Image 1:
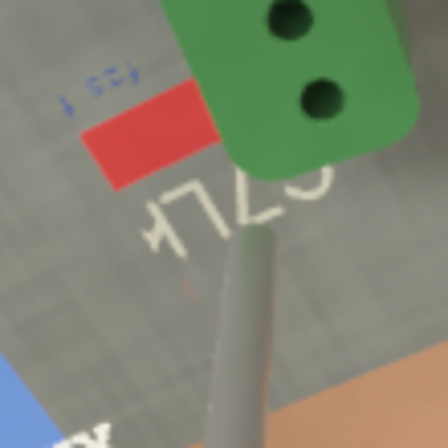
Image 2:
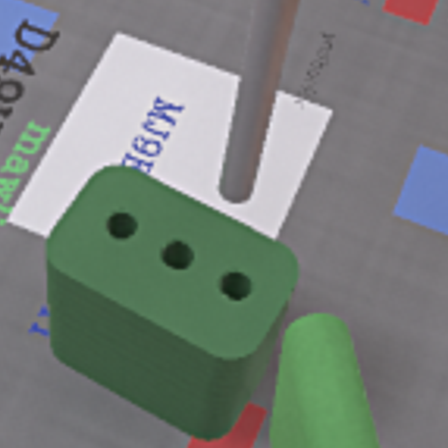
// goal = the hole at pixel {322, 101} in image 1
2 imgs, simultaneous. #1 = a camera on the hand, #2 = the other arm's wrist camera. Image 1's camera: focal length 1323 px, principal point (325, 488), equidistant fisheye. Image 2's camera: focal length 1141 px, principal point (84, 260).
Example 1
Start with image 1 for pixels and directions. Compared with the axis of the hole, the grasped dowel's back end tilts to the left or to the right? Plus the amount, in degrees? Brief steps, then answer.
Leading end at (254, 241)
30 mm back along its center line: (238, 401)
If it were straight, that would be at (238, 401)
The difference has a component of 0.0 px to the left
At about 11.34 px/mm, that's 0.0 / 11.34 = 0.0 mm
Its back end leans asin(0.0 / 30) = 0° that way
Final answer: 0°
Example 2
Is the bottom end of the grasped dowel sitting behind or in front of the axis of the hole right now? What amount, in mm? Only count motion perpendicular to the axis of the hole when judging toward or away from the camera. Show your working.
Image 1: leading end at (254, 241), hole at (322, 101)
Image 2: leading end at (235, 191), hole at (236, 284)
Let g be the gap along the axis, d the offset away from image 1's camera, and s the offset to the right in image 1
s ≈ -7.1 mm
In image 1 it looks 15.0 mm out along the axis: 0.37 g + 0.93 d + 0.05 s = 15.0
In image 2 it looks 13.4 mm out along the axis: 0.49 g - 0.55 d + 0.68 s = 13.4
Solving: g = 38.5 mm, d = 1.2 mm
Final answer: Behind, 1.2 mm
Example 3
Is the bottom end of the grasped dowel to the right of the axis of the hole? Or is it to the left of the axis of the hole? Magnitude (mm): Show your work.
Leading end at (254, 241), hole at (322, 101)
Gap along the axis ≈ 38.5 mm
Pushed straight in, it lands at (267, 106)
Its miss has a component of 54.2 px to the left
Scale that way ≈ 7.58 px/mm
Offset = 54.2 / 7.58 = 7.2 mm
Final answer: Left, 7.2 mm
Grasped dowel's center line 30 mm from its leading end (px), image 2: (263, 62)
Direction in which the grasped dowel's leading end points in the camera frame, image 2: [-0.01, 0.49, 0.87]
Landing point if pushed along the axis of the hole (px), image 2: (209, 308)
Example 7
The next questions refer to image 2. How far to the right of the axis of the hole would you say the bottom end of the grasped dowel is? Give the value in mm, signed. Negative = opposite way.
-3.8
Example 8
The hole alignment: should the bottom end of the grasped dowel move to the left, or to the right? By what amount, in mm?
Right, 3.8 mm
